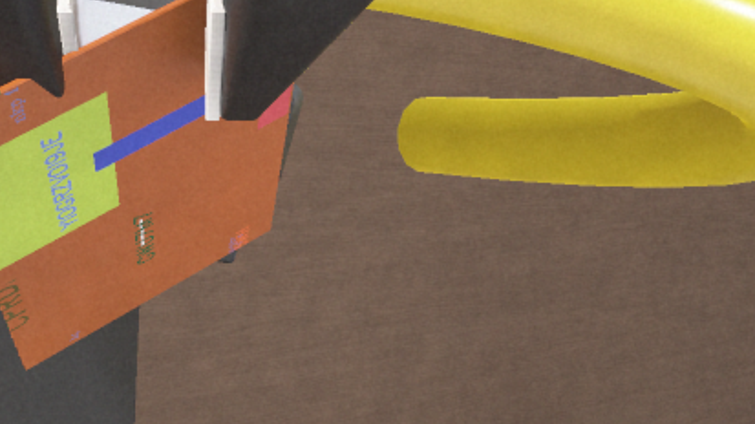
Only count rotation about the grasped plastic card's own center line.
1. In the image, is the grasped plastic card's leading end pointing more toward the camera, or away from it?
away
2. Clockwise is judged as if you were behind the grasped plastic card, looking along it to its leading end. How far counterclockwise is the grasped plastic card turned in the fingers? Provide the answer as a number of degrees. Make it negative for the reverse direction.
32
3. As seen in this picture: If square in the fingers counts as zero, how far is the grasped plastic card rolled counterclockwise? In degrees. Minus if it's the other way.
32
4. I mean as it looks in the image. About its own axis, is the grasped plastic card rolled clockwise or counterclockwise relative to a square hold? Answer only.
counterclockwise
